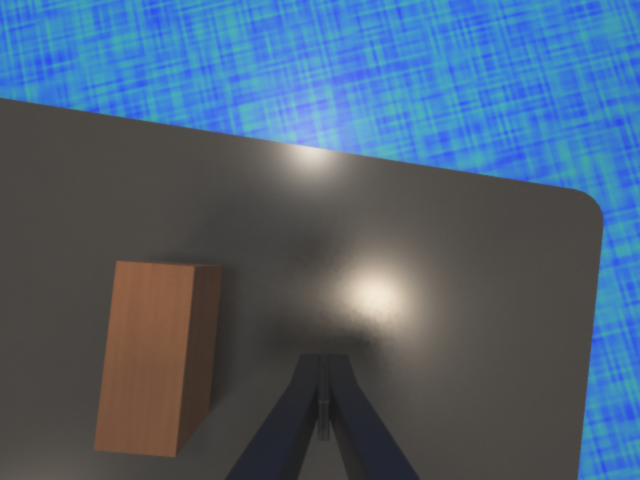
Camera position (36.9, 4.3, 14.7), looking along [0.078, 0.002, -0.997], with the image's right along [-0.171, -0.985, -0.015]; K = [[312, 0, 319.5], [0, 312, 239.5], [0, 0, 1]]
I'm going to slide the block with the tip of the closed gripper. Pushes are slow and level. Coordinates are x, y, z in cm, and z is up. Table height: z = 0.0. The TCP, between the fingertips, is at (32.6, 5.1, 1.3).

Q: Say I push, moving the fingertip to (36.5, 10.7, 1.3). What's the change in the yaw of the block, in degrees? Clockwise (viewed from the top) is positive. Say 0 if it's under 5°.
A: -34

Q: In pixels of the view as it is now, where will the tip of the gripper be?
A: (180, 299)

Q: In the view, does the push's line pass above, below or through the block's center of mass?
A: Above it

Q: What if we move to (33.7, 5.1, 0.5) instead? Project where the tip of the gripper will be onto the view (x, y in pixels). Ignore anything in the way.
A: (319, 337)

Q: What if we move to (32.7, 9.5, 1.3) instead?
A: (218, 384)

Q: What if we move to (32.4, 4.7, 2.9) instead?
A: (336, 386)
